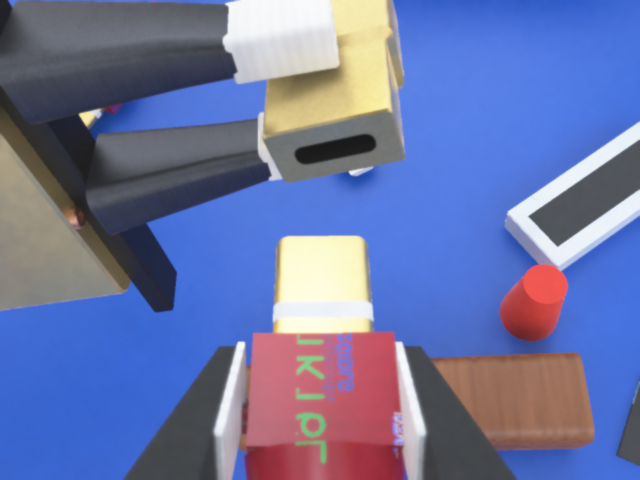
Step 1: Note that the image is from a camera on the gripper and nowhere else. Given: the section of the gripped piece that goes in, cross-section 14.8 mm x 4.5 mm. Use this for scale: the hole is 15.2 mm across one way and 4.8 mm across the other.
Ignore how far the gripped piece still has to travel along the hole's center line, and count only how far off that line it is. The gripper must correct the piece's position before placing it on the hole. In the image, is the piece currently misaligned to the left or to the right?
To the left

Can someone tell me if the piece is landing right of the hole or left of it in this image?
It's landing left of it.

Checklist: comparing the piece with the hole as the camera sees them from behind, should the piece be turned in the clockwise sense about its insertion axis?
No

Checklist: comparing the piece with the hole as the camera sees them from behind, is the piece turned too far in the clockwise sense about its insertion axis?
Yes

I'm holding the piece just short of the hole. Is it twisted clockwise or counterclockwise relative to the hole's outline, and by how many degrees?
Clockwise, 17 degrees.
